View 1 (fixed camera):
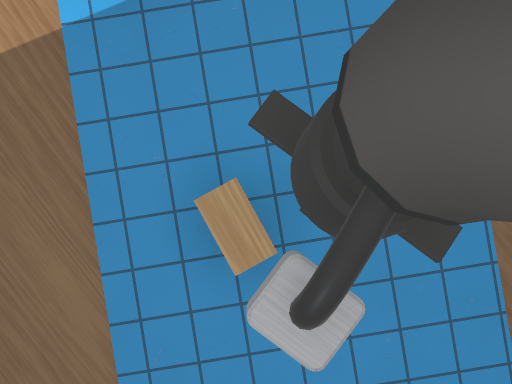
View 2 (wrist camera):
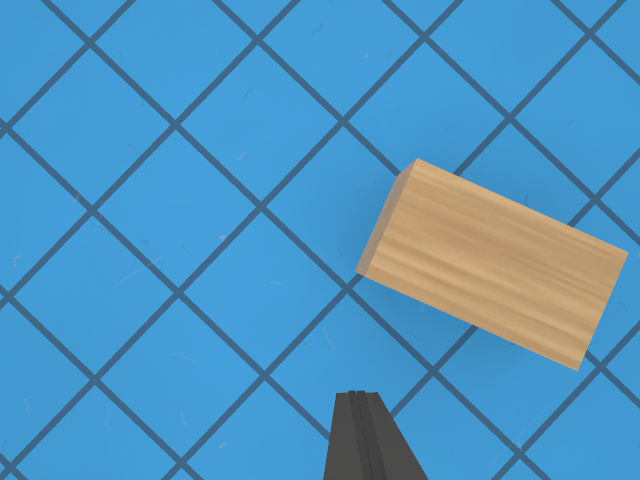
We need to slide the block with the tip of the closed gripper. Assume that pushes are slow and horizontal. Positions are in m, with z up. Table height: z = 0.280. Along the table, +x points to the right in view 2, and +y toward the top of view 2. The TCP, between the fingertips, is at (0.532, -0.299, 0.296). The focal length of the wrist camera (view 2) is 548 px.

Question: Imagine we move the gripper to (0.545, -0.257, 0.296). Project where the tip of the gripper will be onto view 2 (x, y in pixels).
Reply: (409, 237)

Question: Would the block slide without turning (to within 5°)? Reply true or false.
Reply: false
